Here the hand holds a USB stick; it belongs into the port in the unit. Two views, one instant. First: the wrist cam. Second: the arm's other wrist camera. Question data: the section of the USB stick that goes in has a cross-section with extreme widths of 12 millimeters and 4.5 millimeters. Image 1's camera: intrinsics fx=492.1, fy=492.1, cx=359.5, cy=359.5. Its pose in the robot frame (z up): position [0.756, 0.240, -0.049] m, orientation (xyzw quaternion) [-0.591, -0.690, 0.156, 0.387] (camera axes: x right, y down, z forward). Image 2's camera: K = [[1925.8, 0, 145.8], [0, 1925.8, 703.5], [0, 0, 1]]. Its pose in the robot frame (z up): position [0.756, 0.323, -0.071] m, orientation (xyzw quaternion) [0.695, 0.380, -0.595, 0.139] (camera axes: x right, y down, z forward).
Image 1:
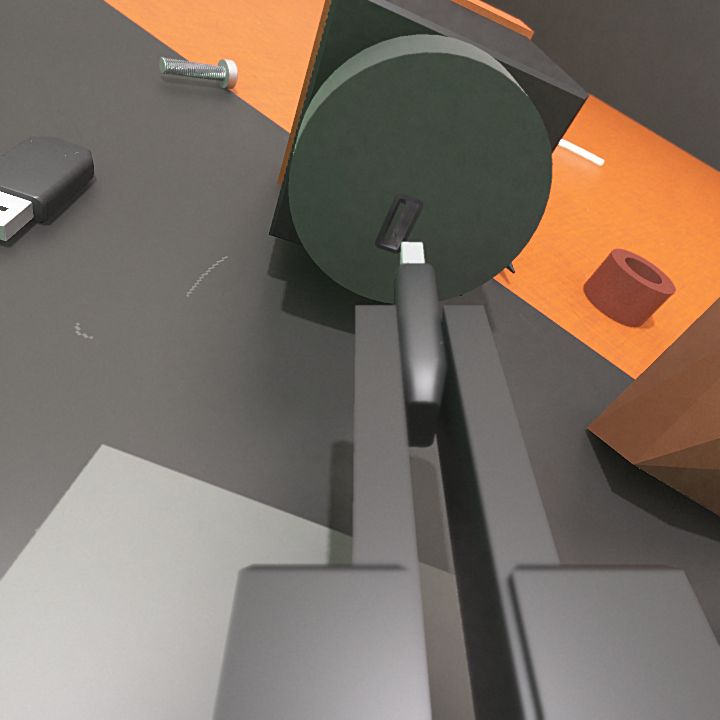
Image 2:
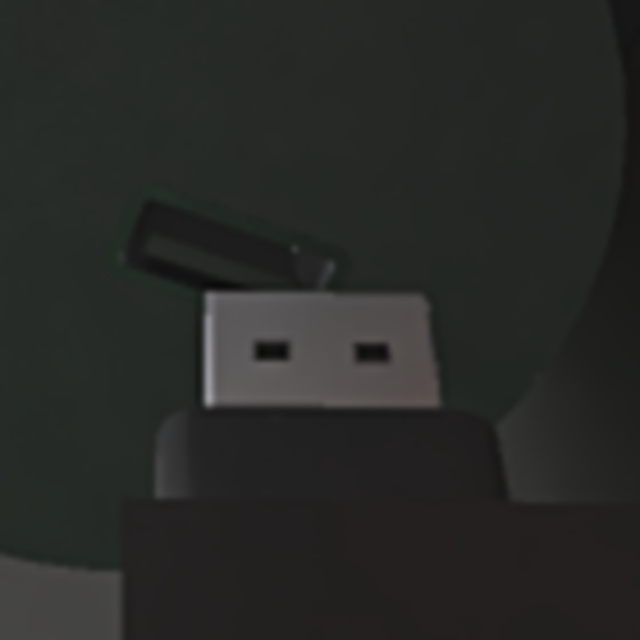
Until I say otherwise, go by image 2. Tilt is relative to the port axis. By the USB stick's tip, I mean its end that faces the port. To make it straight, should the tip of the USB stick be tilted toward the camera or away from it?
The tip should be tilted 2° away from the camera.

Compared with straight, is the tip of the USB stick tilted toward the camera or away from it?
The tip is tilted 2° toward the camera.

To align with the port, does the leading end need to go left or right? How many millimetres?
Left, 5 mm

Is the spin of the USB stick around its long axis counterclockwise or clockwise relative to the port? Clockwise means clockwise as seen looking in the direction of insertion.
Counterclockwise

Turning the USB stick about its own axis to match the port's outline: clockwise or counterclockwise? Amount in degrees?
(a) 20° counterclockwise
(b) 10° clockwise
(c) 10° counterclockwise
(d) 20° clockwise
d

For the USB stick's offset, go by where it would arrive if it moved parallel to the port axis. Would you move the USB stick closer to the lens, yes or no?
No

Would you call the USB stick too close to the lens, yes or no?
Yes
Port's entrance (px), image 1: (398, 224)
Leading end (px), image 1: (410, 266)
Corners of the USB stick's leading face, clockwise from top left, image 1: (401, 241), (422, 241), (418, 288), (398, 288)
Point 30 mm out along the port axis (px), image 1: (407, 305)
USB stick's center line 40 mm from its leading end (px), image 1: (419, 401)
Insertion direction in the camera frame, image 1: [0.00, -0.70, 0.72]
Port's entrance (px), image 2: (227, 262)
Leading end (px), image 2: (313, 325)
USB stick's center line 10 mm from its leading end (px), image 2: (322, 436)
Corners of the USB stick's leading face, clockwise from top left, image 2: (207, 288), (425, 292), (416, 360), (204, 356)
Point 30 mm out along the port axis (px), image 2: (248, 585)
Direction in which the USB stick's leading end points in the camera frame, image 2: [0.01, -0.72, 0.69]
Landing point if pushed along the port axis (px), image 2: (302, 230)
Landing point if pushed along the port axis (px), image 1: (406, 241)
